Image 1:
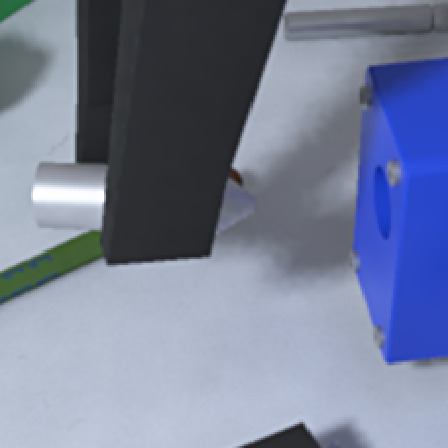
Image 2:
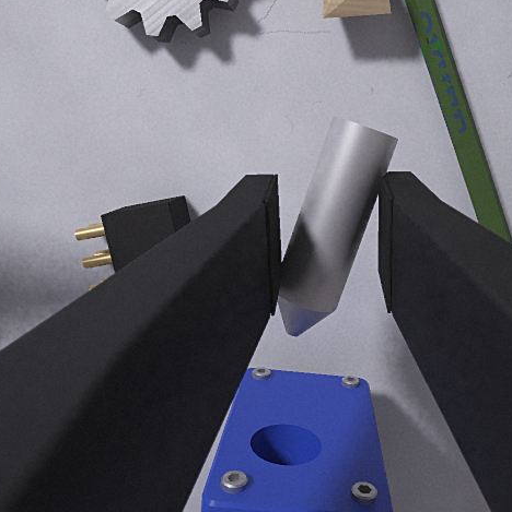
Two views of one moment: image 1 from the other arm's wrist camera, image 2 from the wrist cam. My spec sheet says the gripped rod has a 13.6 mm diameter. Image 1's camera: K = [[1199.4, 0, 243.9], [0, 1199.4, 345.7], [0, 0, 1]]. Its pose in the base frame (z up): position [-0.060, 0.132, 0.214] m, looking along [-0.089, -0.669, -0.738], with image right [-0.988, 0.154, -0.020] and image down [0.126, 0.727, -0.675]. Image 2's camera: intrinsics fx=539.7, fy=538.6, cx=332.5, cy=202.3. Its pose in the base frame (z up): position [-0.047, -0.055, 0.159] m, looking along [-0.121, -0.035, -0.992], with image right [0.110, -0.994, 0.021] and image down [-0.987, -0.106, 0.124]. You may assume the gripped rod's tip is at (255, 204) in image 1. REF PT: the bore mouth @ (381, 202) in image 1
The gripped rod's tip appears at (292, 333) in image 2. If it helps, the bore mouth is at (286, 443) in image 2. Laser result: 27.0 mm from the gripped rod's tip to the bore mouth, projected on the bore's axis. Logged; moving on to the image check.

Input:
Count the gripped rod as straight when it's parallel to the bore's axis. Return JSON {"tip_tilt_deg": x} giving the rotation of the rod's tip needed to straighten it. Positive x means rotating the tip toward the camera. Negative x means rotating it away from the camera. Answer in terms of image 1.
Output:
{"tip_tilt_deg": -9}

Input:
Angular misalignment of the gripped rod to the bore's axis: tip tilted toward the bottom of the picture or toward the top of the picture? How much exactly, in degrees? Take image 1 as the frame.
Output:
9 deg down

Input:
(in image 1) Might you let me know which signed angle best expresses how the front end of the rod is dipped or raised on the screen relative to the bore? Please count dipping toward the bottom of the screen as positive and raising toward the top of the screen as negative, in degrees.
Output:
+9°

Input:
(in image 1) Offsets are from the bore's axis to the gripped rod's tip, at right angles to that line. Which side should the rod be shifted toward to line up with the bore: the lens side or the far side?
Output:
the far side
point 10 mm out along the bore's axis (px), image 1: (335, 208)
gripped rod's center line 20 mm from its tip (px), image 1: (158, 199)
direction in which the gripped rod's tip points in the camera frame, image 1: [1.00, 0.05, -0.06]
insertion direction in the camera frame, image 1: [0.99, -0.13, 0.09]
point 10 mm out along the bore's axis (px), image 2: (290, 400)
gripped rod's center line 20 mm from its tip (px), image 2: (324, 243)
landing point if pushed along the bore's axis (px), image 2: (279, 455)
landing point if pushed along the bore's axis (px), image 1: (384, 188)

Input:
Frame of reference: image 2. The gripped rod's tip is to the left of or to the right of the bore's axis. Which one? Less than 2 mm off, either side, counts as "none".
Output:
none

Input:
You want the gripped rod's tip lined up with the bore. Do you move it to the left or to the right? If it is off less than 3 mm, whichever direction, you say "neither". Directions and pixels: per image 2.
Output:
neither
